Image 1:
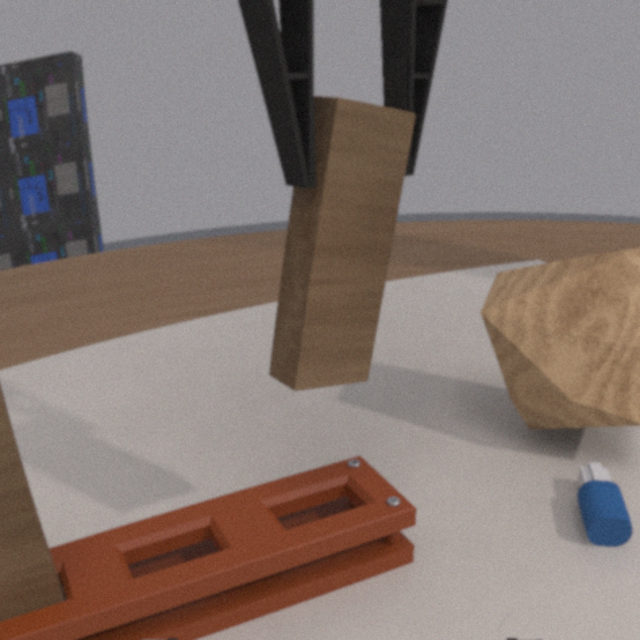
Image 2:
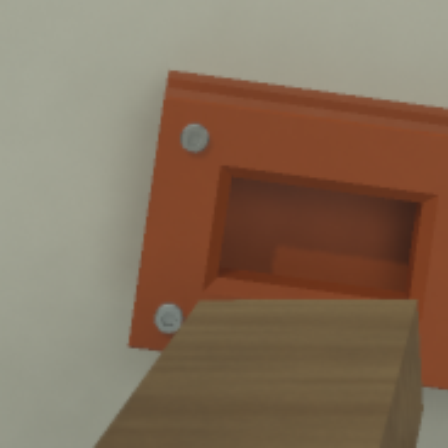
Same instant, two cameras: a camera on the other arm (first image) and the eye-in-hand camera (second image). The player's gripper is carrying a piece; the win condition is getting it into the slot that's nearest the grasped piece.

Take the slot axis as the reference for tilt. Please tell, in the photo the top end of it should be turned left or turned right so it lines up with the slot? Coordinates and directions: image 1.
left
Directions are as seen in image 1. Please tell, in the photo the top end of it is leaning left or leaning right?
right
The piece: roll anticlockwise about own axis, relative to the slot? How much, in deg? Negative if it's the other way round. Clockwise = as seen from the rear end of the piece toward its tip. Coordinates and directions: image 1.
11
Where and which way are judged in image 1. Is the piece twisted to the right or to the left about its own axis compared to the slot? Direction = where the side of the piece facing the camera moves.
right
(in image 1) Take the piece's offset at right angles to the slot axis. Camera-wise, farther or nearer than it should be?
Farther
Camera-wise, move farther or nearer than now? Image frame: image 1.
Nearer
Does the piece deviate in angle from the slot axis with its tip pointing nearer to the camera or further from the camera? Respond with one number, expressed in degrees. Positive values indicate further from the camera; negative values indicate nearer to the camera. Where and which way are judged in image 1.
-4
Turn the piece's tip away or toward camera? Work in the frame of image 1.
away
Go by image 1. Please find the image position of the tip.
(319, 378)
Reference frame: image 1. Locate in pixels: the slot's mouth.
(317, 501)
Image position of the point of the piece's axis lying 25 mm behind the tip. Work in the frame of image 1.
(331, 299)
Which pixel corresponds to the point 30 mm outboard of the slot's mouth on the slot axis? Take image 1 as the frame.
(313, 421)
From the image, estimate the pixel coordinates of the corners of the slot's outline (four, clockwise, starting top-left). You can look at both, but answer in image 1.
(267, 502), (346, 478), (367, 500), (285, 526)
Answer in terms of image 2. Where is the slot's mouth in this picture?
(321, 243)
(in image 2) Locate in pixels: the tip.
(310, 353)
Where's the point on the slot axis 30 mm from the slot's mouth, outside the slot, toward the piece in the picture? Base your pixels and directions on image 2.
(334, 305)
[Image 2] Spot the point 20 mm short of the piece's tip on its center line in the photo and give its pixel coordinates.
(287, 407)
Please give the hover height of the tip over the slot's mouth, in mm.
42.5
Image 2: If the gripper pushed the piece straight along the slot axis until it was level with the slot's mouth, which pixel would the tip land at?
(295, 258)
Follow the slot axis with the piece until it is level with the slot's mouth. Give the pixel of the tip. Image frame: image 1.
(323, 494)
